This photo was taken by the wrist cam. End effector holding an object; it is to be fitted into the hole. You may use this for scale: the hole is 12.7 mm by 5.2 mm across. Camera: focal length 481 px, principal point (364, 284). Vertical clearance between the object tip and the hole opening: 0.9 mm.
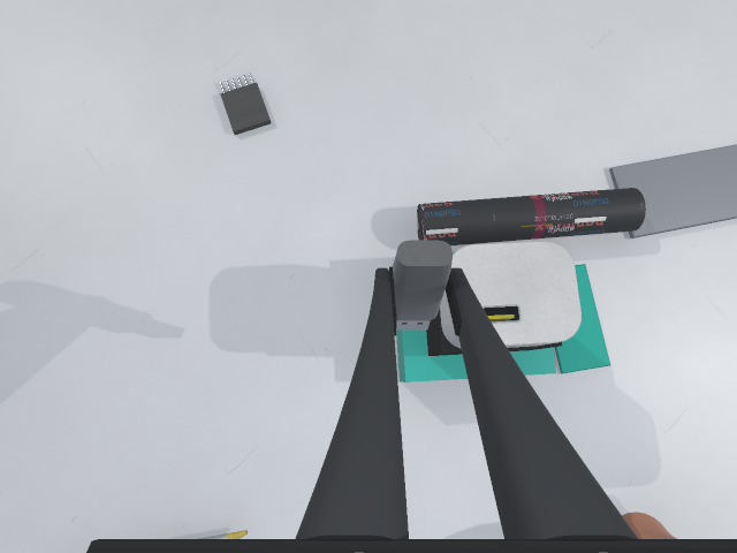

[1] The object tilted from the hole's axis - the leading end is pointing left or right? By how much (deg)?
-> 1 degree right

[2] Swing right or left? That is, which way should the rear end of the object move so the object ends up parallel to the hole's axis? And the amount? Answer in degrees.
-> 1 degree right

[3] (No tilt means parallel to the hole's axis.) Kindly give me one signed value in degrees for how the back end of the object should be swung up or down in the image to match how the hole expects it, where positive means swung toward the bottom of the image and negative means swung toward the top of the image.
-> +18°

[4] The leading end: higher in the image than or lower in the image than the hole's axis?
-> lower

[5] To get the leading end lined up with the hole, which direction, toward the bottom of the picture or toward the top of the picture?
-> up
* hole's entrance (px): (501, 314)
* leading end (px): (410, 324)
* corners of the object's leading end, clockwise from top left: (393, 318), (427, 318), (427, 330), (393, 330)
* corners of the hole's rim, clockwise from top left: (483, 307), (518, 306), (519, 320), (484, 322)
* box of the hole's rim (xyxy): [483, 306, 519, 322]
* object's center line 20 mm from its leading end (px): (415, 298)
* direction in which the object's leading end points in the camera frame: [0.00, 0.48, 0.88]
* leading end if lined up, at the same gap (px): (502, 313)
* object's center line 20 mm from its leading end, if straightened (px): (418, 317)
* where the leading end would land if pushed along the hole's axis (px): (410, 324)
